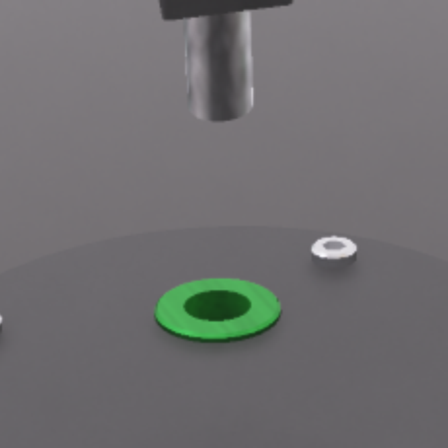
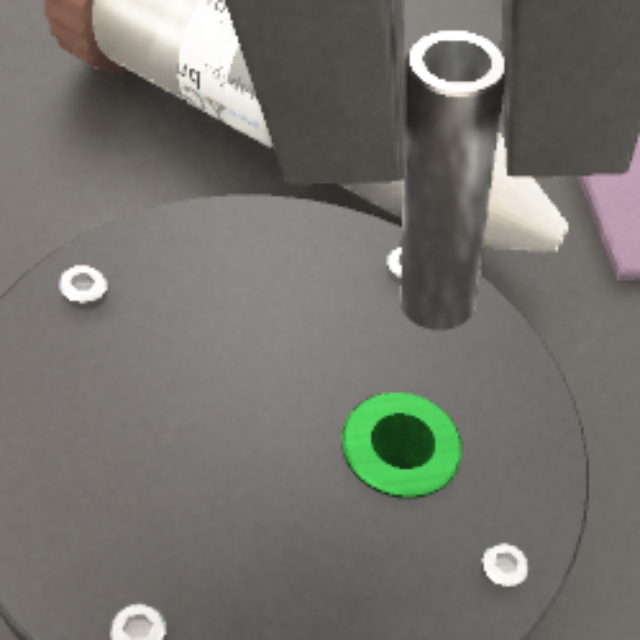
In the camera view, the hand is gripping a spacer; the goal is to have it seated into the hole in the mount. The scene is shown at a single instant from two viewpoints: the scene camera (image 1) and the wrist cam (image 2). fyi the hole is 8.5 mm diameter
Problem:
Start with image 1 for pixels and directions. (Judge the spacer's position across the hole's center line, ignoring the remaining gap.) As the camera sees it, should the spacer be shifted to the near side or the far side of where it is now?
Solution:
the far side
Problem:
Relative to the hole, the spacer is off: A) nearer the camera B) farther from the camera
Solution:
A
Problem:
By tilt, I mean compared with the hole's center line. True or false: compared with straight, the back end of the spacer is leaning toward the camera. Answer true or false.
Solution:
true
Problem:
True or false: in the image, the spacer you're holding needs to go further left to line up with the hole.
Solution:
True
